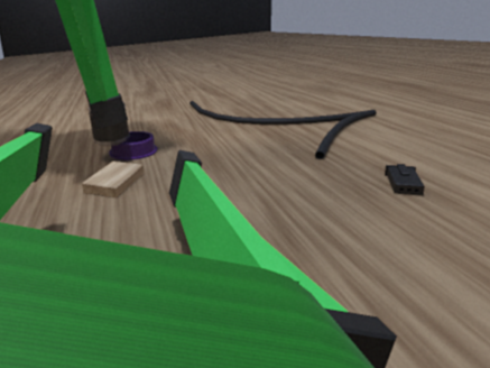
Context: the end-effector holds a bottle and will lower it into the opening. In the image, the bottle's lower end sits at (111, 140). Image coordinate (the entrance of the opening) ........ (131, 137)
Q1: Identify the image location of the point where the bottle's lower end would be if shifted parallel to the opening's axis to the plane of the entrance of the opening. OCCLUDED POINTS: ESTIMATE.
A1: (112, 141)
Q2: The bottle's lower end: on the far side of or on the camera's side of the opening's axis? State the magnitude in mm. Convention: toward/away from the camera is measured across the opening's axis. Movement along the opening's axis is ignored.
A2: Can't tell exactly from this view: somewhere between 14.0 mm to the camera's side and 2.0 mm to the camera's side. A closer look or another angle would help.
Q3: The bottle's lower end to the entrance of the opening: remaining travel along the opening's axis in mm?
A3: 1.0 mm
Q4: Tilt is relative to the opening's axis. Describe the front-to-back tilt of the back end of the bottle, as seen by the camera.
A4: Leaning toward the camera
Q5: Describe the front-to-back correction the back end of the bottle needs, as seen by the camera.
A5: Leaning away from the camera
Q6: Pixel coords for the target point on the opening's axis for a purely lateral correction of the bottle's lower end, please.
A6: (131, 135)
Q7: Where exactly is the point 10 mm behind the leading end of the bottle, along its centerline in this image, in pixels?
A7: (109, 127)
